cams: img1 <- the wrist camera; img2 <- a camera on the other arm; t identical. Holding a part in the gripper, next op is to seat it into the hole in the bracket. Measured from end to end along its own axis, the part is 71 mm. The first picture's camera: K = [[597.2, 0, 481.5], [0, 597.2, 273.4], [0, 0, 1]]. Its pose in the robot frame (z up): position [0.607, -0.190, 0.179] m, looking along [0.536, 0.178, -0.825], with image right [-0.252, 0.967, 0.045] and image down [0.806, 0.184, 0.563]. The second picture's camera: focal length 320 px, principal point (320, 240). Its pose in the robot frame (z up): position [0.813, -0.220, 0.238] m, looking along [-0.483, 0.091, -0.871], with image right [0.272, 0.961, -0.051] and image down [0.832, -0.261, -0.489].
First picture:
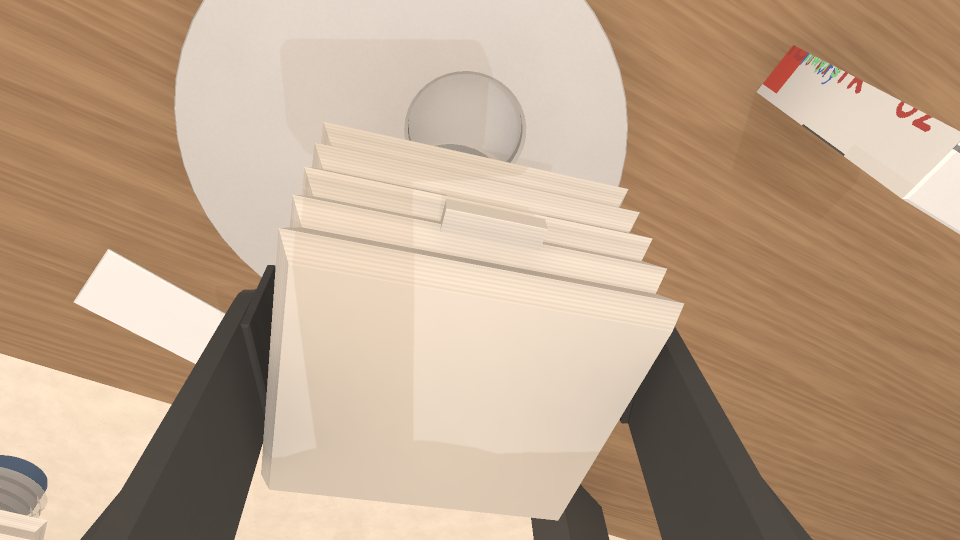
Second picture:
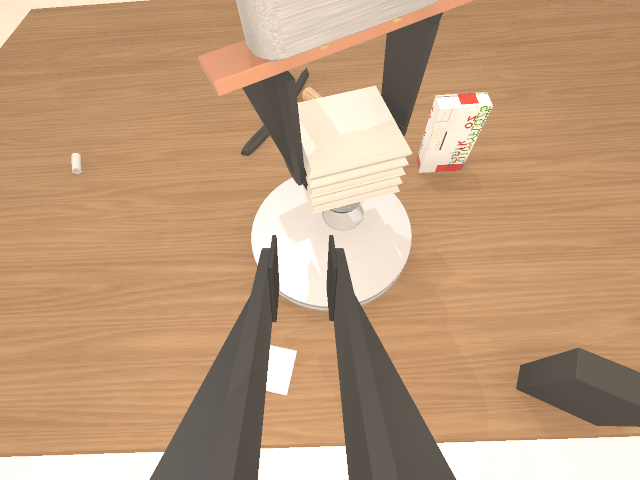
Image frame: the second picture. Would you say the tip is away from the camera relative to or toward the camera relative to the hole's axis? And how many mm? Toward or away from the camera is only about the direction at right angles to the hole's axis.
toward, 6.6 mm

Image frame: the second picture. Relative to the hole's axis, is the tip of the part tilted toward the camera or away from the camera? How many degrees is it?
away, 2°

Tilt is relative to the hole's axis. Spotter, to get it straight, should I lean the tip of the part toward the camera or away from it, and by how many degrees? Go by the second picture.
Toward the camera, 2°

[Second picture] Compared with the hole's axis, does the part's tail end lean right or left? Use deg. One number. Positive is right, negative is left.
1

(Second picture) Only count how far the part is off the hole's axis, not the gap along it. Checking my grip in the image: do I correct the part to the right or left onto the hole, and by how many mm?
Right, 1.2 mm
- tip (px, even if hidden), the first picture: (450, 195)
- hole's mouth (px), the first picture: (465, 133)
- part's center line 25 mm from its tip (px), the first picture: (450, 251)
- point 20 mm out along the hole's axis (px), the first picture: (467, 161)
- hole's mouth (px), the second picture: (342, 212)
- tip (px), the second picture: (341, 197)
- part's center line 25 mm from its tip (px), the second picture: (342, 176)
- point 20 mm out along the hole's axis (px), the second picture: (343, 198)
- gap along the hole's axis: 29.7 mm
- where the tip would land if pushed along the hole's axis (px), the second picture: (341, 219)
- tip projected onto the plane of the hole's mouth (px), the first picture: (450, 149)

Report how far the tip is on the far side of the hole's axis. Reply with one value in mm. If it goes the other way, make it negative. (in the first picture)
4.9
